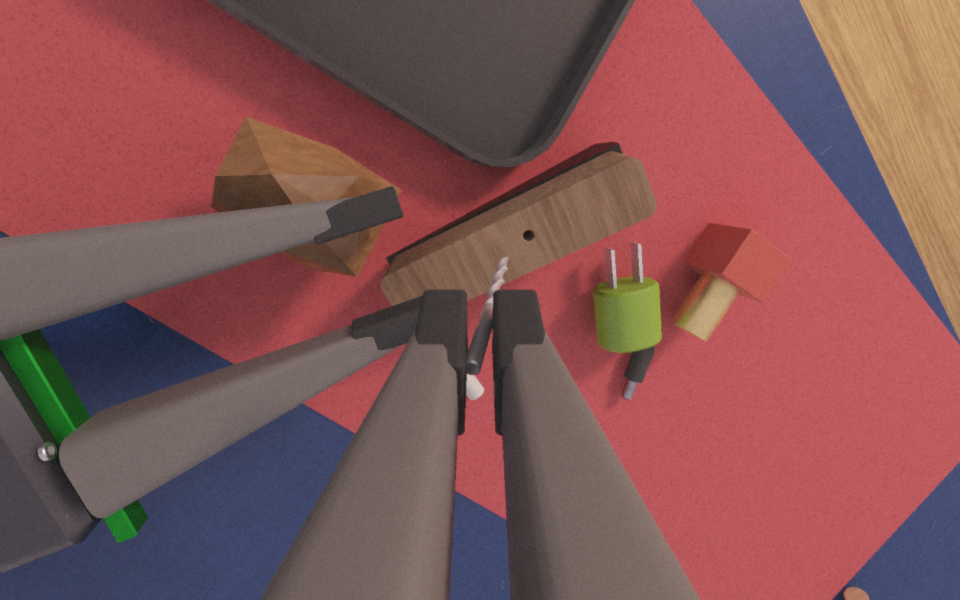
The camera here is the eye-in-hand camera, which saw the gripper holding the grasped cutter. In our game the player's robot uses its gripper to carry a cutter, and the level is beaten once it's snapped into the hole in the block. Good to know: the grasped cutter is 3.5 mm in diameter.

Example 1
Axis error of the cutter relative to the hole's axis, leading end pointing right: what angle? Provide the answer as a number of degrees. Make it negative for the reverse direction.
9
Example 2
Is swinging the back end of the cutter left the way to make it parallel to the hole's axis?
no
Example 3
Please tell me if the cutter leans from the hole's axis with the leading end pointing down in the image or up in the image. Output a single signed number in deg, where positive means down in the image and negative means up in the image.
-5
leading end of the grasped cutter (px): (504, 261)
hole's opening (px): (528, 235)
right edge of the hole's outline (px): (533, 235)
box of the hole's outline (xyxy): [522, 230, 533, 241]
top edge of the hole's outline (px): (528, 230)
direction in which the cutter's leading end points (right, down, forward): [0.16, -0.44, 0.88]
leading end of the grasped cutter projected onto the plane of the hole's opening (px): (500, 234)
